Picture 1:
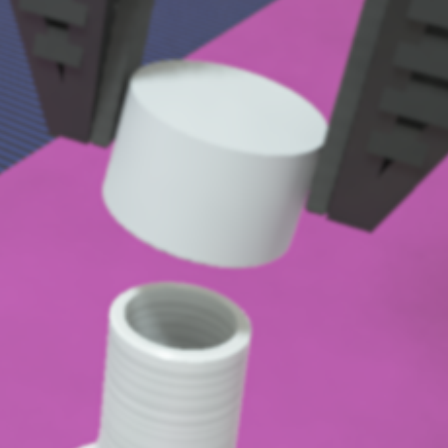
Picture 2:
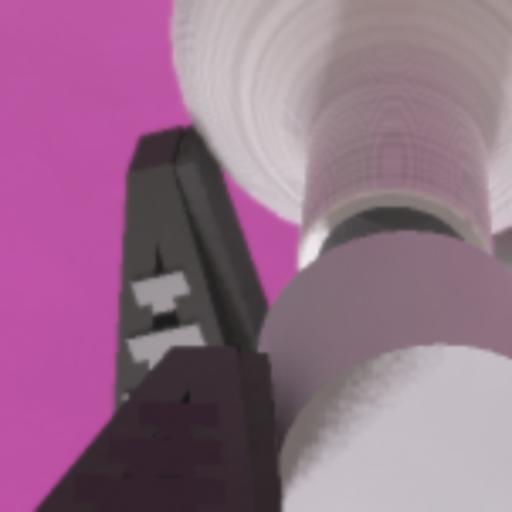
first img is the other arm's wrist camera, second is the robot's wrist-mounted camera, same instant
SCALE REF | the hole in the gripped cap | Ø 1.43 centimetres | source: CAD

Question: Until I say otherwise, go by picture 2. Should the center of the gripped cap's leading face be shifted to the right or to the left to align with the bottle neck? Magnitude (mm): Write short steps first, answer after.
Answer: Leading end at (397, 349), bottle neck at (395, 275)
Gap along the axis ≈ 10.6 mm
Pushed straight on, it lands at (398, 254)
Its miss has a component of 2.4 px to the right
Scale that way ≈ 14.67 px/mm
Offset = 2.4 / 14.67 = 0.2 mm
=> left, 0.2 mm

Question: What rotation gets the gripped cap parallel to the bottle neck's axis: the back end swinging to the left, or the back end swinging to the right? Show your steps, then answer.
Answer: Leading end at (397, 349)
10 mm back along its center line: (424, 453)
If it were straight, that would be at (397, 452)
The difference has a component of 27.4 px to the right
At about 16.98 px/mm, that's 27.4 / 16.98 = 1.6 mm
Its back end leans asin(1.6 / 10) = 9° that way, so its leading end points to the left
=> left

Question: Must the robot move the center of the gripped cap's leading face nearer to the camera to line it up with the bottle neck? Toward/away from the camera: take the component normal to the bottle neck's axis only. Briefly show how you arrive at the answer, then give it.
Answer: Picture 2: leading end at (397, 349), bottle neck at (395, 275)
Picture 1: leading end at (195, 213), bottle neck at (180, 317)
Let g be the gap along the axis, d the offset away from picture 2's camera, and s the offset to the right in picture 2
s ≈ 0.2 mm
In picture 2 it looks 4.6 mm out along the axis: 0.56 g + 0.83 d = 4.6
In picture 1 it looks 9.9 mm out along the axis: 0.85 g - 0.53 d - 0.06 s = 9.9
Solving: g = 10.6 mm, d = -1.6 mm
=> no
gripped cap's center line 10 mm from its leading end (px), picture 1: (223, 121)
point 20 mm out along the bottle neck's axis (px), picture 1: (200, 130)
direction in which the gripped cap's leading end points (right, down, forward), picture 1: [-0.17, 0.89, 0.42]
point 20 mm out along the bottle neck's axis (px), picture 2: (394, 469)
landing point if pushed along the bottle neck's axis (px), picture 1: (185, 309)
